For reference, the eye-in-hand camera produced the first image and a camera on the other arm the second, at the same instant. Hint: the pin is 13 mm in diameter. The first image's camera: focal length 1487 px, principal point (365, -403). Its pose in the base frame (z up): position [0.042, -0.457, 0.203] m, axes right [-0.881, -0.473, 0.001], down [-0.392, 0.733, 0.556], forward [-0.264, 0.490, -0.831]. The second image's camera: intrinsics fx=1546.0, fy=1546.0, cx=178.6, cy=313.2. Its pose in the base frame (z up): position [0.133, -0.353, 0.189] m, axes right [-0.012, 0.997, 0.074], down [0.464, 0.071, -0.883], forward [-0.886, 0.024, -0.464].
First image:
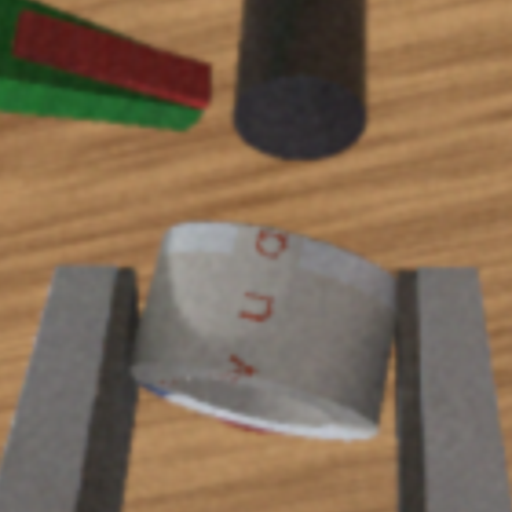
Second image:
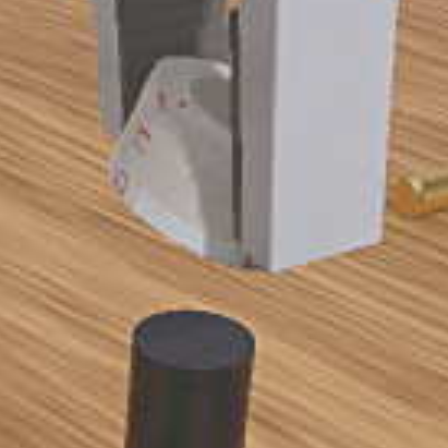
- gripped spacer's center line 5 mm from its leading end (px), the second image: (226, 168)
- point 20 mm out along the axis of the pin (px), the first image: (291, 320)

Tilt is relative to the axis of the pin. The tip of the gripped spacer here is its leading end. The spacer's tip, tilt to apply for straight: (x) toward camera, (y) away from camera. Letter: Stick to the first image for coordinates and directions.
y

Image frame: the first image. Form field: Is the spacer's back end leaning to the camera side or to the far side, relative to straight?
The back end leans 18° to the far side.
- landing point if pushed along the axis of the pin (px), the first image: (289, 115)
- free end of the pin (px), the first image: (299, 119)
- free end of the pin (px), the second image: (194, 338)
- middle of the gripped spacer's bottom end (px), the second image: (204, 210)
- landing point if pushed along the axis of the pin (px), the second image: (192, 343)
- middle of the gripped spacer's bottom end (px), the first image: (282, 262)
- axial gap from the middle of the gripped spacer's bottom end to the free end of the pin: 15 mm

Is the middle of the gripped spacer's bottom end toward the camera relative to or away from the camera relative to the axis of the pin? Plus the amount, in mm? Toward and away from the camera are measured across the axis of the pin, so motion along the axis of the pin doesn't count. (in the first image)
toward, 1 mm
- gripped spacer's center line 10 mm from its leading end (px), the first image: (254, 388)
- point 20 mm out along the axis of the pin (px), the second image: (210, 160)

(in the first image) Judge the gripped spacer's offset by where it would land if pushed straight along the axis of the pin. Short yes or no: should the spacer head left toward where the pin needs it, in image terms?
No

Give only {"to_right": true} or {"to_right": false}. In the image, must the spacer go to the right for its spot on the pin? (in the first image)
{"to_right": true}
